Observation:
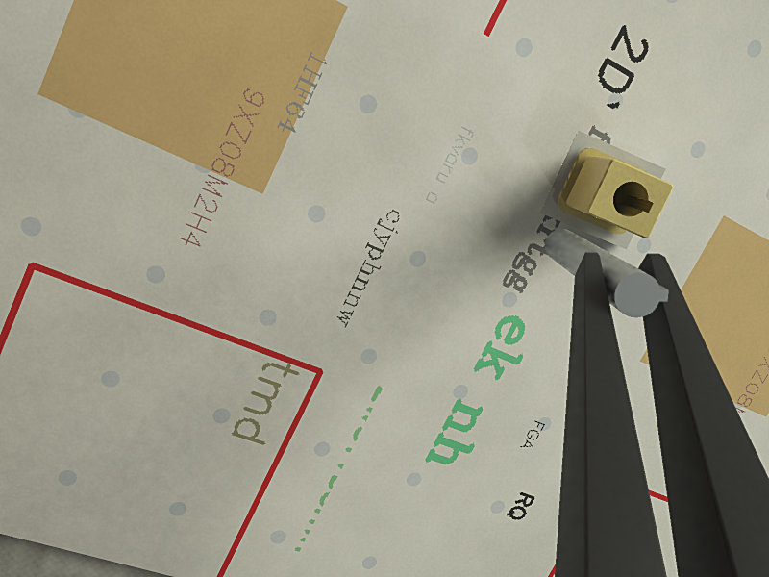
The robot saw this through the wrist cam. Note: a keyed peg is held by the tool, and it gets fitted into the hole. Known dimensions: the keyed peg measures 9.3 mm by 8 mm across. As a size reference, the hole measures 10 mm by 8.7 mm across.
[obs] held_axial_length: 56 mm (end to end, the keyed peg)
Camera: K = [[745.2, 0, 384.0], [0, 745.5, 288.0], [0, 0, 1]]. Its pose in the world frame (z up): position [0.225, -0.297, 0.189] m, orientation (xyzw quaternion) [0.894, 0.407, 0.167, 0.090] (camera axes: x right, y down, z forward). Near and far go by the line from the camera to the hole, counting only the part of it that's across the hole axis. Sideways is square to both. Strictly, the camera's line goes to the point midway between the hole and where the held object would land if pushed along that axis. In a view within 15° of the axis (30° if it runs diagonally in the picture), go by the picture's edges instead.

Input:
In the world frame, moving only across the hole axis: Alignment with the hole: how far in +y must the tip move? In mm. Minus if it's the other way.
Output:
20.0
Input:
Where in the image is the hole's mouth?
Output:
(630, 199)
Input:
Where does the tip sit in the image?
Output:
(560, 244)
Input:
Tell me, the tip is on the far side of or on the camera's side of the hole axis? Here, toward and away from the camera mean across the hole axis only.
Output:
camera's side
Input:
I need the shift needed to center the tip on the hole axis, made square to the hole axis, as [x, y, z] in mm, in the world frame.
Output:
[2.0, 20.0, 2.7]
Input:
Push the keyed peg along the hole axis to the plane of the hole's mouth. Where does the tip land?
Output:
(559, 243)
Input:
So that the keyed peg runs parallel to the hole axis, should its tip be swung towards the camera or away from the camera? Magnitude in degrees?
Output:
0°
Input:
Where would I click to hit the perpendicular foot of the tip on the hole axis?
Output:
(632, 199)
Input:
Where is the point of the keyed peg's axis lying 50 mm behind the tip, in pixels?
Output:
(626, 287)
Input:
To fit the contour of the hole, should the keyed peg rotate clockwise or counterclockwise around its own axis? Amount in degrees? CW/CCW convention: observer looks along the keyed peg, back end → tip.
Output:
clockwise, 22°
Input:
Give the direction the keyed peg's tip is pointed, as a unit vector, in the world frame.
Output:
[0.21, 0.11, -0.97]
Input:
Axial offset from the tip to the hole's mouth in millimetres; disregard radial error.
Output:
1.6 mm
